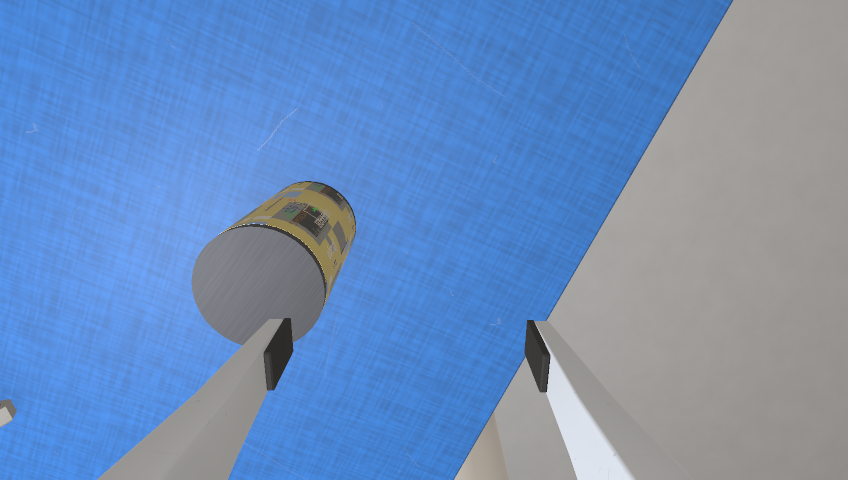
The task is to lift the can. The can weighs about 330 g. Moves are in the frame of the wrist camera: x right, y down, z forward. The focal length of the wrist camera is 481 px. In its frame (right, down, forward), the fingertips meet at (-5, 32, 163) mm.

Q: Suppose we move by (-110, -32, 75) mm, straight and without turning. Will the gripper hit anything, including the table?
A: Yes.
